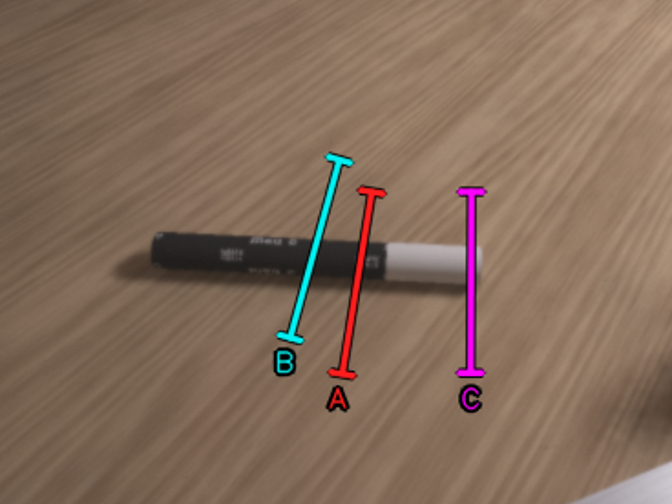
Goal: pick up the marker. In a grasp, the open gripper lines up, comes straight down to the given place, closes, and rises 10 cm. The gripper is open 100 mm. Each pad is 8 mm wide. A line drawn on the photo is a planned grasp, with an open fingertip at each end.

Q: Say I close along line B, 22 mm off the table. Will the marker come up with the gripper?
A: No.
